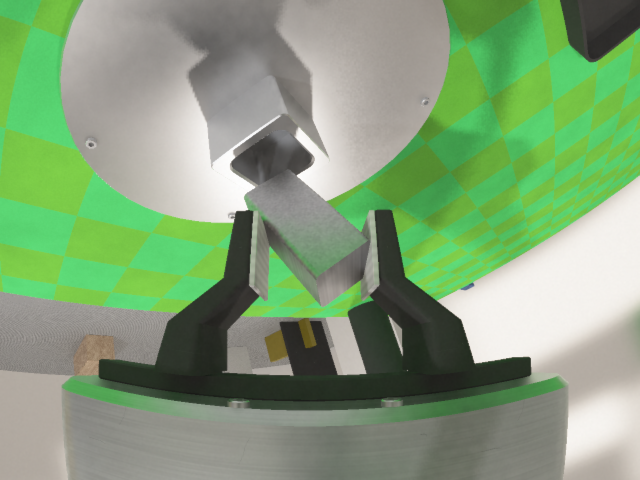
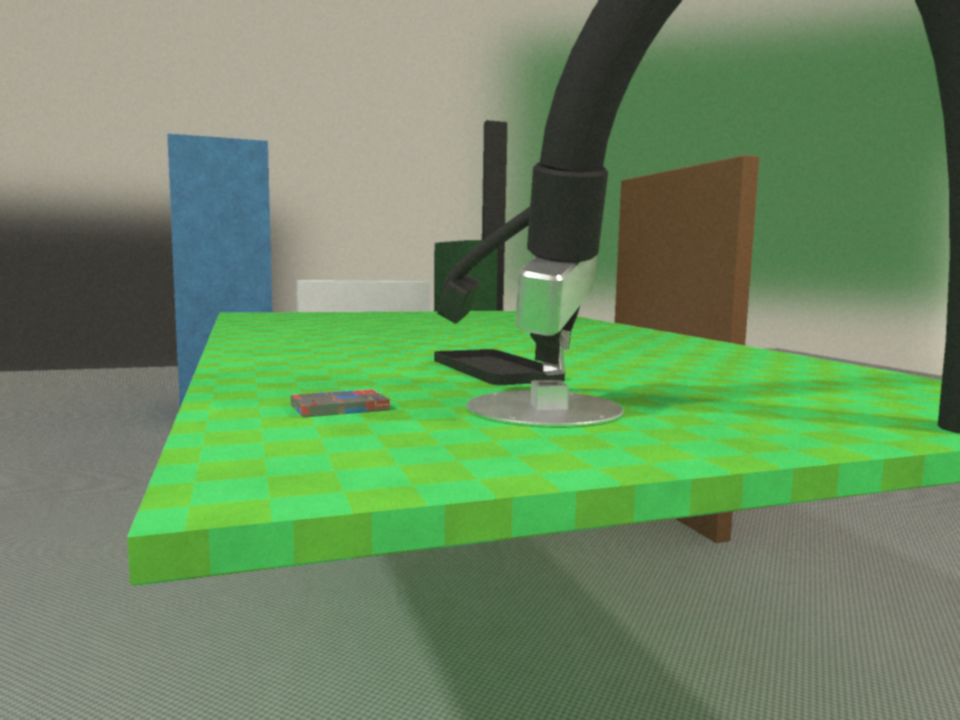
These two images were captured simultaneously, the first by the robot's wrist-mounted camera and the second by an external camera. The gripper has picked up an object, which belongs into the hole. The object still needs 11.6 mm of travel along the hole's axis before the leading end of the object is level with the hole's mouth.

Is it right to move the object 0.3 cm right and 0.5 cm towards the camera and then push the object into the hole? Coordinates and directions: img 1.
No. Swing the object's tail end 21.4° left and 10.3° away from the camera, pivoting on its leading end. Twist it 28.6° counterclockwise, as seen from its tail end. Then make that move, and push it straight in.
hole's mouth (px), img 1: (273, 163)
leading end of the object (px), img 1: (272, 200)
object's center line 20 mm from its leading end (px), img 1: (307, 237)
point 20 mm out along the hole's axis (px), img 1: (286, 210)
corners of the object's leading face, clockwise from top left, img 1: (242, 194), (290, 167), (298, 205), (256, 231)
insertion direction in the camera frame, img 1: [-0.28, -0.85, 0.45]
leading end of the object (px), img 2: (554, 372)
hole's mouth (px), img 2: (549, 383)
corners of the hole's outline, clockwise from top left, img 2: (536, 381), (558, 381), (563, 385), (541, 385)
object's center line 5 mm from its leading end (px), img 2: (553, 367)
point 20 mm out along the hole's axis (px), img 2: (550, 362)
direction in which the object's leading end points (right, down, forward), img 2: [0.02, 0.96, -0.27]
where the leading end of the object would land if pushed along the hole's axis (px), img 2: (553, 384)
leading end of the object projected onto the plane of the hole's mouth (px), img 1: (265, 174)
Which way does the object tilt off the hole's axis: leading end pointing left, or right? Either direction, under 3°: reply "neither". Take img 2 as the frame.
right
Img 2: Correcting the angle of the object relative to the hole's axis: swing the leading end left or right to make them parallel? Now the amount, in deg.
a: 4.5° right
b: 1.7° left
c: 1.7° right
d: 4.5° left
d
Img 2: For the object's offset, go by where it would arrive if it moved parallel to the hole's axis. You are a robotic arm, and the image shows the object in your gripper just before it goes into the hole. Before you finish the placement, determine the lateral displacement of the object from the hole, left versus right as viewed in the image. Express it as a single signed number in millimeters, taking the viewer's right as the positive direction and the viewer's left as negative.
+4 mm
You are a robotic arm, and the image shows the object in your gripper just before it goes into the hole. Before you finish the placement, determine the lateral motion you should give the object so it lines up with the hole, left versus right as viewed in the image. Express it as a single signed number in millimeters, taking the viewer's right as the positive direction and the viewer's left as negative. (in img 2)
-4 mm
